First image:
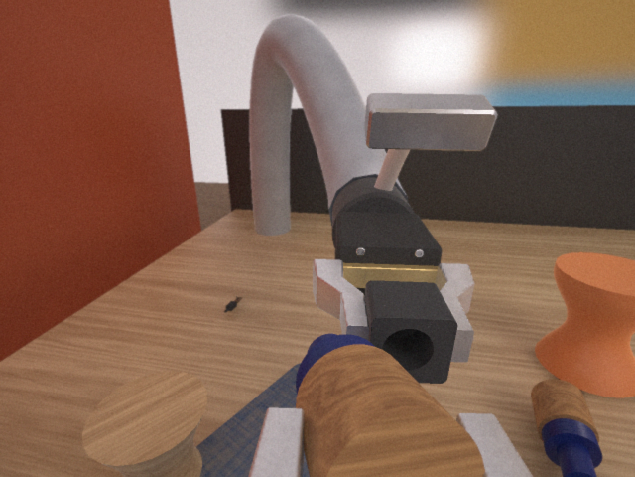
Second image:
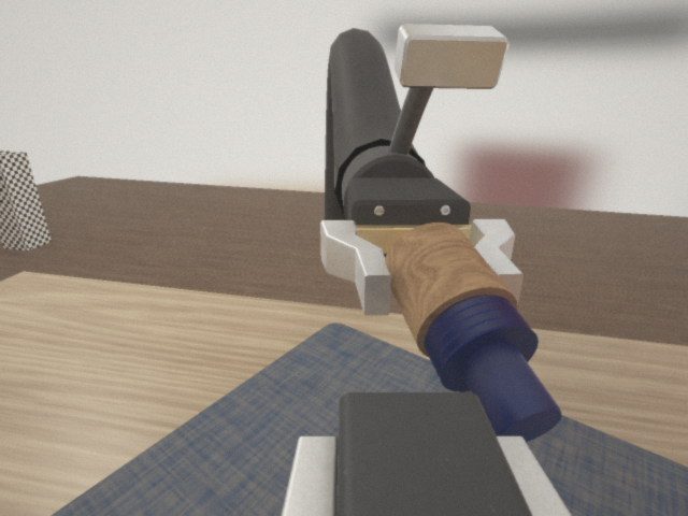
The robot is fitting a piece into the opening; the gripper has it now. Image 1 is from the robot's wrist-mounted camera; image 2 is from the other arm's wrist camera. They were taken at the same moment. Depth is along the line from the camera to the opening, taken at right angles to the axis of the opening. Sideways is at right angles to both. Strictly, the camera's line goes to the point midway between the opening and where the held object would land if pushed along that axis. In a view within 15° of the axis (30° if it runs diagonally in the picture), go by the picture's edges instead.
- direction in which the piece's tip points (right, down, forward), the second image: [0.23, 0.62, -0.75]
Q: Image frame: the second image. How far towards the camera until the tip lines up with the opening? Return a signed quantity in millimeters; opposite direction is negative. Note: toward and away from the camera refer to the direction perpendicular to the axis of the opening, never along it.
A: 13.3
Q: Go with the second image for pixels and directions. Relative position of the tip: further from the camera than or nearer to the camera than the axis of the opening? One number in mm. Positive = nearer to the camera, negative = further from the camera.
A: -13.3
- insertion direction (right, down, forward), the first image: [0.05, -0.37, 0.93]
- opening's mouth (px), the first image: [407, 350]
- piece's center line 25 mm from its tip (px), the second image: [483, 353]
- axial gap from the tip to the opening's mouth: 4.4 mm
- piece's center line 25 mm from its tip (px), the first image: [344, 384]
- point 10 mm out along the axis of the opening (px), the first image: [412, 367]
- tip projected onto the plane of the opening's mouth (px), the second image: [538, 442]
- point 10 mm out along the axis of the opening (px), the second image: [405, 411]
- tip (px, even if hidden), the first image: [328, 355]
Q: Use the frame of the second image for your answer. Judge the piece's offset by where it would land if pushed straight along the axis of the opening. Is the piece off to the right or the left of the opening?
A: It's off to the right.
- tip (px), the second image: [530, 428]
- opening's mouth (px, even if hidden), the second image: [411, 440]
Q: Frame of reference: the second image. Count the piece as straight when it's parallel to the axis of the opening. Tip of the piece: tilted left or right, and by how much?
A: Right by 5°
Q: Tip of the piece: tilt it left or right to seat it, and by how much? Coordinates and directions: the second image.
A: Left by 5°
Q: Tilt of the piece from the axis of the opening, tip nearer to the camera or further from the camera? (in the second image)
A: further
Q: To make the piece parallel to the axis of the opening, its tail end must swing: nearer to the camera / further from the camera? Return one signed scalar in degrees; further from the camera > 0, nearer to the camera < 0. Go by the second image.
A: 21
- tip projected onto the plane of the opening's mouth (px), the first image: [328, 347]
